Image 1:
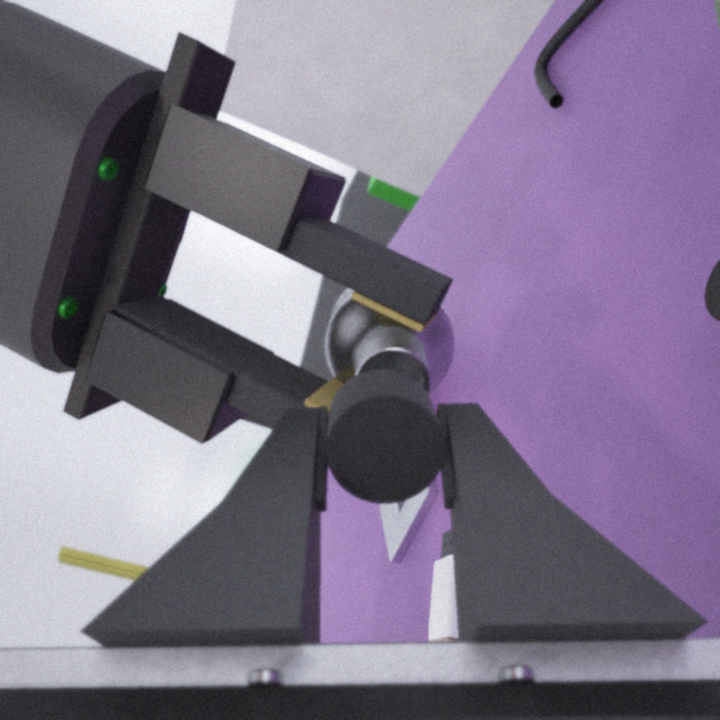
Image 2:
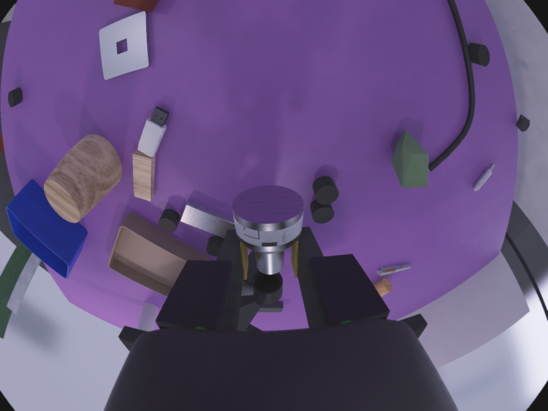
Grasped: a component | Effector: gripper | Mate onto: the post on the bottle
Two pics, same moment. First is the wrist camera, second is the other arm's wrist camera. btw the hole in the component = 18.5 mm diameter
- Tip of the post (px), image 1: (392,385)
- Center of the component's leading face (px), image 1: (381,418)
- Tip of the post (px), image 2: (270,264)
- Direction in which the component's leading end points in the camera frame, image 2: [-0.04, -0.81, -0.58]
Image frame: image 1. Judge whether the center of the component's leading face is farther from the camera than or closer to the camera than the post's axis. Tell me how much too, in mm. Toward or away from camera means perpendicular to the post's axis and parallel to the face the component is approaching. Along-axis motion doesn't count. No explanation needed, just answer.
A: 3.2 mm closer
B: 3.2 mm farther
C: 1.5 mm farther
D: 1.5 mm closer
C
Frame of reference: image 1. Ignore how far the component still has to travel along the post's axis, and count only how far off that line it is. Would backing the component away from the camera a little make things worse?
Yes
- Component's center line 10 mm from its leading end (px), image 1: (384,440)
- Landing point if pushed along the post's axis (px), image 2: (266,266)
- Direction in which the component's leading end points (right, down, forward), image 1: [-0.02, -0.31, 0.95]
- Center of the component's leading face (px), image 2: (266,280)
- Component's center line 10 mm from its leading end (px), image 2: (267,288)
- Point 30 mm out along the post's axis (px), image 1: (397,443)
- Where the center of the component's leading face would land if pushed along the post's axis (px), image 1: (380,391)
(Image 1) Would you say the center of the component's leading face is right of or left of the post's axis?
Left
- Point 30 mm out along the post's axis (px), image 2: (271,290)
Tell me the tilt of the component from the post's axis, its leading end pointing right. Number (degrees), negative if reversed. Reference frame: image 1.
-2.3
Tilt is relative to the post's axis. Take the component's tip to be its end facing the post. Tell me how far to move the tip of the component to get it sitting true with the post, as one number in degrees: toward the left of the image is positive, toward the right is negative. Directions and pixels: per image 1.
-2.3°
